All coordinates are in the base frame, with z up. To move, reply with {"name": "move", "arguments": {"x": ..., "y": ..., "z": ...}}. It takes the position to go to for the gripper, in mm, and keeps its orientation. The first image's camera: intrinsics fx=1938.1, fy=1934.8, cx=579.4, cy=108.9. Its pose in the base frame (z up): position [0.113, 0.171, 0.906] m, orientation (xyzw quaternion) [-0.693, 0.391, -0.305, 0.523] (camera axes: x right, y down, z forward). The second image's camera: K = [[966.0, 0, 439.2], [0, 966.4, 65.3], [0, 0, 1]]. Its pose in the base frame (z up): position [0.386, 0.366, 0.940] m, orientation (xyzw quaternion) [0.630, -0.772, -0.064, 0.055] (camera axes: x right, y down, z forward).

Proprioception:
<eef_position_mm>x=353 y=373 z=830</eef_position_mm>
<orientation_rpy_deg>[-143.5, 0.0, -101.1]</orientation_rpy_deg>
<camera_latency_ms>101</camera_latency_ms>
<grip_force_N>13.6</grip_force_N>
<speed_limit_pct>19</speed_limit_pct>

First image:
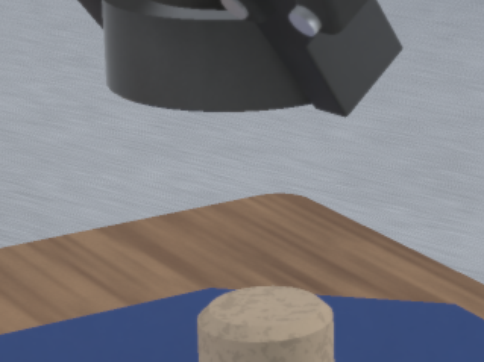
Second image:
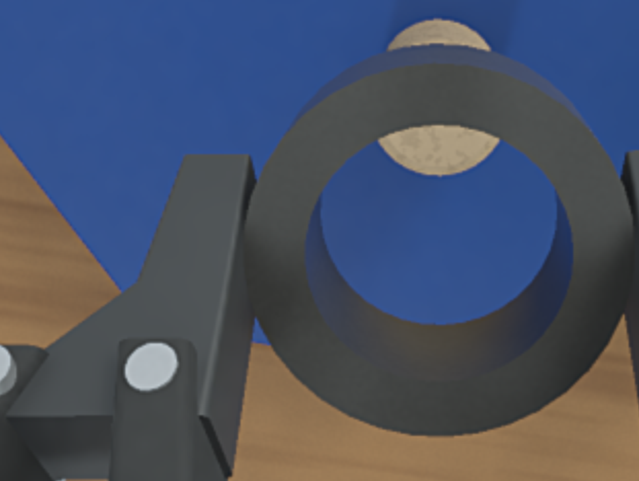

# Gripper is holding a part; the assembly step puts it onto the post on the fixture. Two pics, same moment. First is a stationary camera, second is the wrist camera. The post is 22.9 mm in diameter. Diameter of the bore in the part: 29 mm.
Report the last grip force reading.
13.6 N
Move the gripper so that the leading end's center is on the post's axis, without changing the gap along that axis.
{"name": "move", "arguments": {"x": 357, "y": 372, "z": 830}}
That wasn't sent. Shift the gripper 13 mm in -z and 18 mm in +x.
{"name": "move", "arguments": {"x": 371, "y": 373, "z": 817}}
